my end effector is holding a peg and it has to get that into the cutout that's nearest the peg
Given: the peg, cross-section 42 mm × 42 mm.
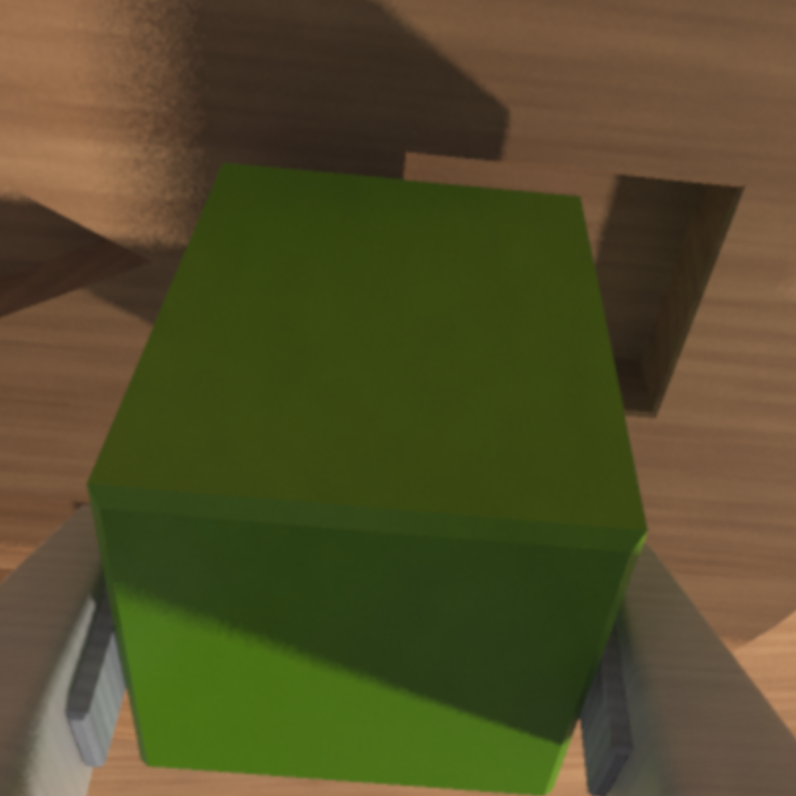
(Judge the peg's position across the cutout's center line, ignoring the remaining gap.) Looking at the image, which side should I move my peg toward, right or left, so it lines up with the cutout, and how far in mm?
Right, 20.5 mm
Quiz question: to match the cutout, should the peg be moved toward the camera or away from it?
Away from it
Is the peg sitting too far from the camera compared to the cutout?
No
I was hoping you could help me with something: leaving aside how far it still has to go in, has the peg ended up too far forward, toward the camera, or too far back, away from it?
forward
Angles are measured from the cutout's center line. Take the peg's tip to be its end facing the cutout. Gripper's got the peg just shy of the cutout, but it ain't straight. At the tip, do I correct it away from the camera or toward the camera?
Toward
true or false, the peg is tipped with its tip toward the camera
false
